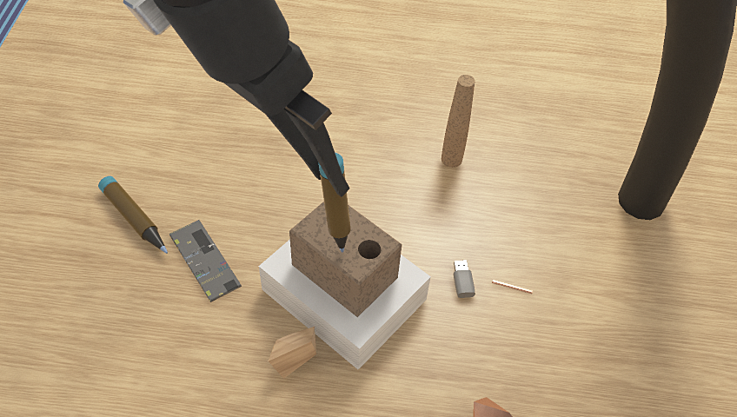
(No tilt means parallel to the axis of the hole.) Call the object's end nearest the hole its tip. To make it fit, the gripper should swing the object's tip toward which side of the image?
Left

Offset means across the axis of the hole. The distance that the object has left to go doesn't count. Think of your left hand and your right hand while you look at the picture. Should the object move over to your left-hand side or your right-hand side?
It should move over to the right-hand side.

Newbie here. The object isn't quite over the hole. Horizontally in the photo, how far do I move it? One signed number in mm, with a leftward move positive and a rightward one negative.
-21.9 mm

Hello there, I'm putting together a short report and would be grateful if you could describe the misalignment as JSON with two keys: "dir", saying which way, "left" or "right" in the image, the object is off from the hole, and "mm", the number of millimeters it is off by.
{"dir": "left", "mm": 21.9}

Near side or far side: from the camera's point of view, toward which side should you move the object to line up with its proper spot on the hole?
Far side

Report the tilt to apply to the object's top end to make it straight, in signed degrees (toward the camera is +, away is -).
+2.3°
